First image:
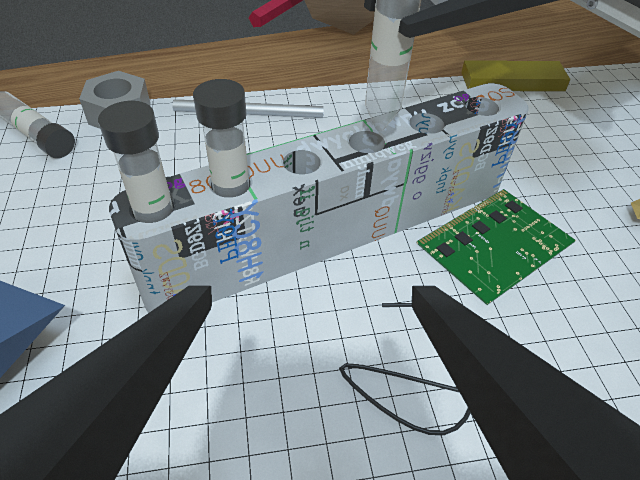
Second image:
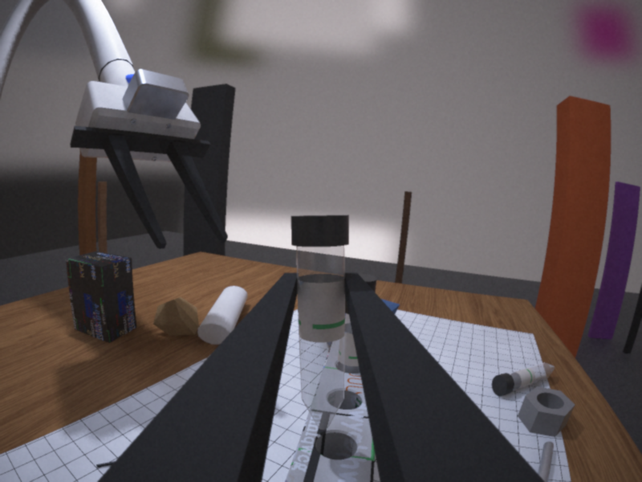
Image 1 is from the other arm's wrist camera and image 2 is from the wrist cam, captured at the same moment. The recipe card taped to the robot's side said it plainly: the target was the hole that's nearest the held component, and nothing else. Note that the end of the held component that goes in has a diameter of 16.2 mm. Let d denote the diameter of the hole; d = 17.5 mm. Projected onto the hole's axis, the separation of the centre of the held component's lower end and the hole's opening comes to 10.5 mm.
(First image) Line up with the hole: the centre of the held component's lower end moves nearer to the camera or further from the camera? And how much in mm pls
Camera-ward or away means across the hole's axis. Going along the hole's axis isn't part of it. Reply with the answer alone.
3.8 mm further
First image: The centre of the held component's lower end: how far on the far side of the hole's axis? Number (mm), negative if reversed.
-3.8
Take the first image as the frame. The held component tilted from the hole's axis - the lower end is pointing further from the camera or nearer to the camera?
further
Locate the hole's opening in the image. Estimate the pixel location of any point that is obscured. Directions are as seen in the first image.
(367, 140)
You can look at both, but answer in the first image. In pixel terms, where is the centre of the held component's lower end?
(379, 128)
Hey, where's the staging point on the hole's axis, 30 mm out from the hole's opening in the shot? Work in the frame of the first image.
(373, 85)
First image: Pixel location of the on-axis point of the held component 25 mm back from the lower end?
(386, 84)
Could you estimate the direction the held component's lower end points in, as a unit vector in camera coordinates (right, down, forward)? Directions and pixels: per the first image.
[0.00, 0.58, 0.82]
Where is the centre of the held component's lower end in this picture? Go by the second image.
(323, 426)
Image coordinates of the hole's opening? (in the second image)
(336, 444)
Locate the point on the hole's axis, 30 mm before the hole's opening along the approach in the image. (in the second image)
(344, 387)
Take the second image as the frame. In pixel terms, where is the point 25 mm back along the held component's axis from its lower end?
(322, 372)
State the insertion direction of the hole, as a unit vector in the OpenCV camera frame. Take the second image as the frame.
[-0.07, 0.98, 0.16]
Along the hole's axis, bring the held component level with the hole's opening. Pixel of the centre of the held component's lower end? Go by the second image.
(321, 445)
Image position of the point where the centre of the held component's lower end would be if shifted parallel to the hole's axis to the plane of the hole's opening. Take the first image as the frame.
(377, 146)
